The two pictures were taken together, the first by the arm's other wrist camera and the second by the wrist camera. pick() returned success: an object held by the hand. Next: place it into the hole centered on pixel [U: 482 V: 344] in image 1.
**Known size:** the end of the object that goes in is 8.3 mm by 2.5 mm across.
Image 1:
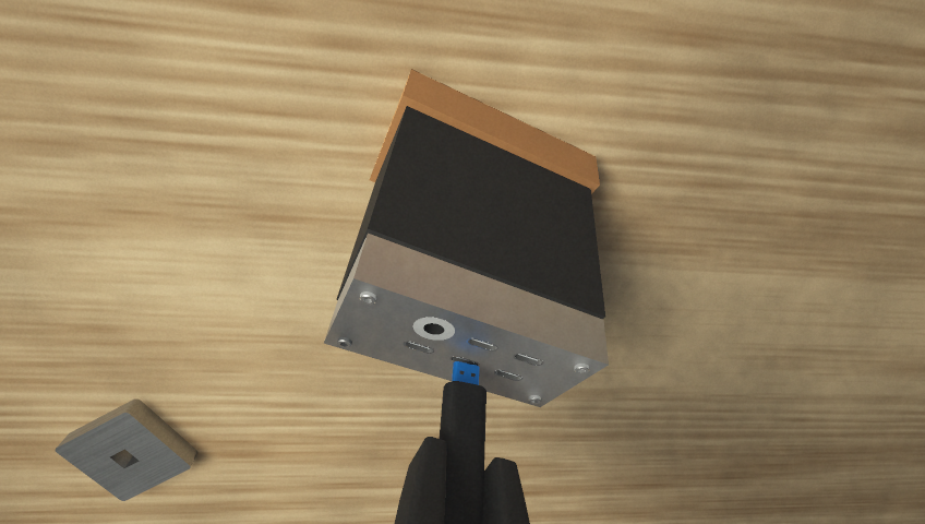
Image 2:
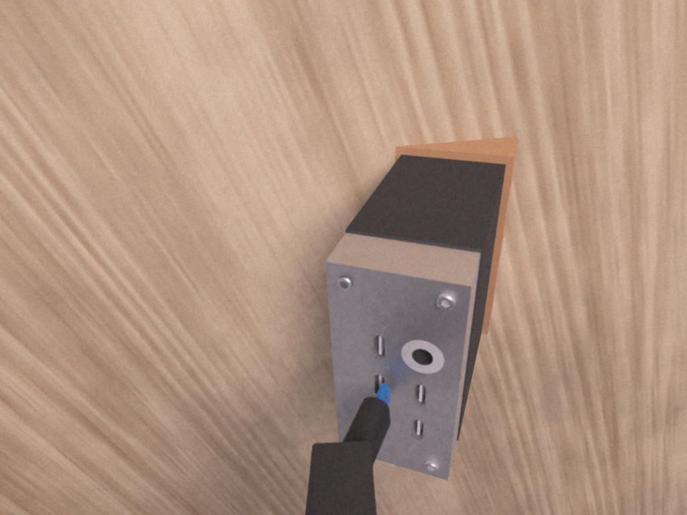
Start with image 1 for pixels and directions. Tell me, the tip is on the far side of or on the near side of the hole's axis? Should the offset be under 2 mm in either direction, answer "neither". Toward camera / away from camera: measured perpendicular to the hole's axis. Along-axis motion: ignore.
far side
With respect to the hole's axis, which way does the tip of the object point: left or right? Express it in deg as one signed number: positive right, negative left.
-2
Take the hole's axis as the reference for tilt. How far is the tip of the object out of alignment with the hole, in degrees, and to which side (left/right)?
2 degrees, left
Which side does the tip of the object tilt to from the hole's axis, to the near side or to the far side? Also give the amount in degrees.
5° to the near side
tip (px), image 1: (466, 364)
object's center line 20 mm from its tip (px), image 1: (462, 433)
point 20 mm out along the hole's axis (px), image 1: (477, 411)
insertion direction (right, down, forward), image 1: [0.10, -0.76, 0.64]
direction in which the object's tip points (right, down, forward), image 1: [0.06, -0.82, 0.57]
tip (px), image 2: (386, 392)
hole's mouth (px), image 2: (420, 395)
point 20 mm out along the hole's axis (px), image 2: (402, 452)
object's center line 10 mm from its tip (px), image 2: (373, 419)
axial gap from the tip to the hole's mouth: 0.23 cm
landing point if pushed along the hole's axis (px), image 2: (388, 386)
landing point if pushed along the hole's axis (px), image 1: (467, 357)
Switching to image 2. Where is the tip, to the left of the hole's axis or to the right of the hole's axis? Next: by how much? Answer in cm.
0.94 cm left
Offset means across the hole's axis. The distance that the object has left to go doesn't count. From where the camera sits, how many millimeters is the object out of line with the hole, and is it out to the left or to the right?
9.4 mm, to the left
